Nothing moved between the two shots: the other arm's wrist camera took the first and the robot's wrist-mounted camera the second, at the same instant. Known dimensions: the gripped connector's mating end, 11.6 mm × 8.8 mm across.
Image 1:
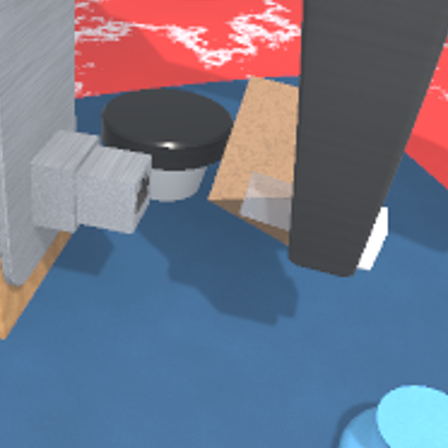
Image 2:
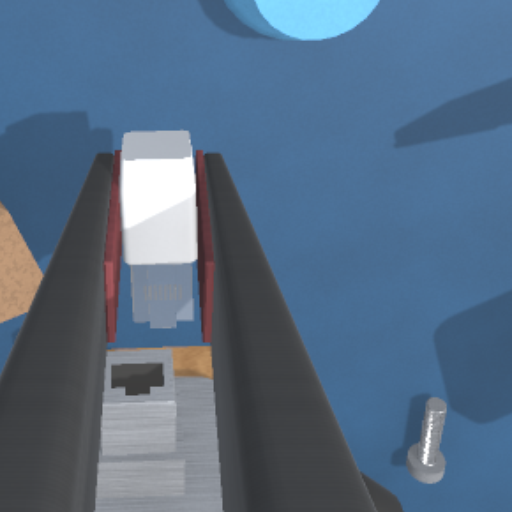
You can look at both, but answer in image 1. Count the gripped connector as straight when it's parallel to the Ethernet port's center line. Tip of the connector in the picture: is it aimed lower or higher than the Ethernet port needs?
higher

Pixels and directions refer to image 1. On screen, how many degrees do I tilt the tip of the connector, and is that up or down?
6°, down

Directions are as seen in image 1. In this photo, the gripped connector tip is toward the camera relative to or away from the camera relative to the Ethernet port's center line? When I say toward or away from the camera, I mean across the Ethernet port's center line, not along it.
Toward

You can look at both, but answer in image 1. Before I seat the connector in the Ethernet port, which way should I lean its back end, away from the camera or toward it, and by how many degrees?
Toward the camera, by 6 degrees.

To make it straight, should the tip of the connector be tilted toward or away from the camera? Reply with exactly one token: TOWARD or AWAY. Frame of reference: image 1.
AWAY
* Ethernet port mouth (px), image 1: x=142, y=194
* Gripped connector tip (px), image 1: x=245, y=193
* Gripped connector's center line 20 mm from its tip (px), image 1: x=320, y=218
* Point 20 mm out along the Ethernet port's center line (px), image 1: x=214, y=209
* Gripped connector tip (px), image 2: x=163, y=311
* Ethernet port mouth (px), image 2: x=137, y=375
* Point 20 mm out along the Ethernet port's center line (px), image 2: x=136, y=307
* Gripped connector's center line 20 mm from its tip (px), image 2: x=159, y=221
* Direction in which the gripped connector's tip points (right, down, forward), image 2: [0.04, 0.94, 0.34]
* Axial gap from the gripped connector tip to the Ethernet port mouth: 28.1 mm
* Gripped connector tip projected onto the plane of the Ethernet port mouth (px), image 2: x=163, y=411
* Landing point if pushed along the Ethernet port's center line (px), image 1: x=138, y=171

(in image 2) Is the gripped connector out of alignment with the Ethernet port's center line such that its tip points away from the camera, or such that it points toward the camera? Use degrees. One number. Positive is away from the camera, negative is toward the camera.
-8

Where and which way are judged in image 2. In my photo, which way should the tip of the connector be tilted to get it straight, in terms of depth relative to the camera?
Away from the camera
